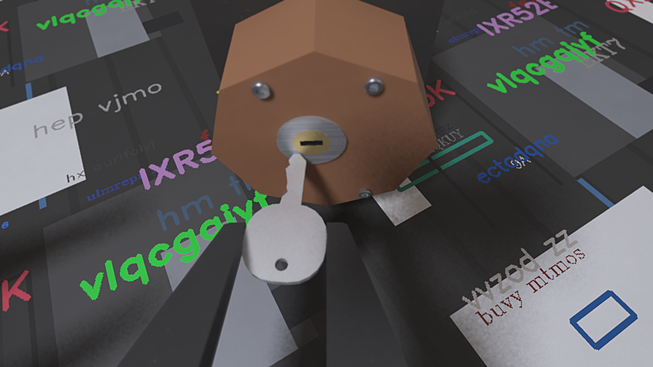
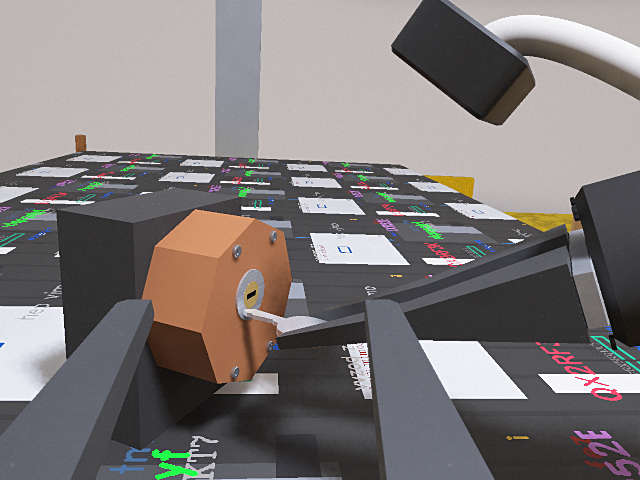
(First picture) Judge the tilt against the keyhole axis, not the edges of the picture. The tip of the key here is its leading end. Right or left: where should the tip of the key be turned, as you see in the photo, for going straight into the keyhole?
left
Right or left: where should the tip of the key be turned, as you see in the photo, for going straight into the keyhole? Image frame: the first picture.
left
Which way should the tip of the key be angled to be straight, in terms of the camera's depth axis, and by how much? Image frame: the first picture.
Away from the camera, 2°
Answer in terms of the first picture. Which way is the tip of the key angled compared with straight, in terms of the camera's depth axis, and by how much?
Toward the camera, 2°
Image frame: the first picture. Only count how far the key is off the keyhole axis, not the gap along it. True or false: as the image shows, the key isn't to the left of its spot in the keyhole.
False
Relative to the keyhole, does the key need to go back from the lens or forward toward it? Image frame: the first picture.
Forward toward the lens, 7.1 mm.
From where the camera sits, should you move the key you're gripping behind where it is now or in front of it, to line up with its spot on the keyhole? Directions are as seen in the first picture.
In front
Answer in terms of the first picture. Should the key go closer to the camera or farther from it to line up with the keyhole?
Closer
